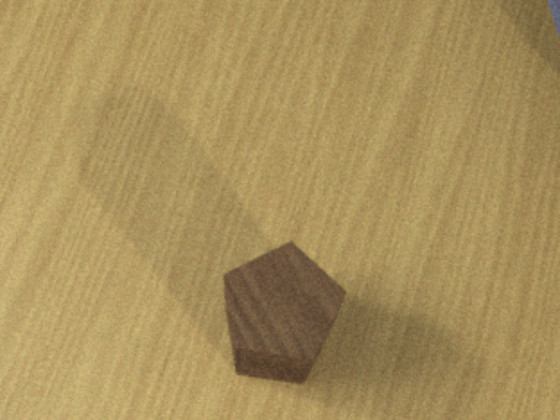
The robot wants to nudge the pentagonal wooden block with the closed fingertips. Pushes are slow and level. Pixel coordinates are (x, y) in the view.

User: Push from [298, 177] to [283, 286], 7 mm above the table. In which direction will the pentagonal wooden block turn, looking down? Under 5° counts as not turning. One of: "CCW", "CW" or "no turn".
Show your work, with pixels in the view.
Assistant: In the view, it goes mostly down.
The center of mass is at [279, 319]. Projected to the push's height, it's at [277, 329].
The push's line passes through the center of mass.
Pushing down, through the center of mass, slides it with almost no turn.
Answer: no turn
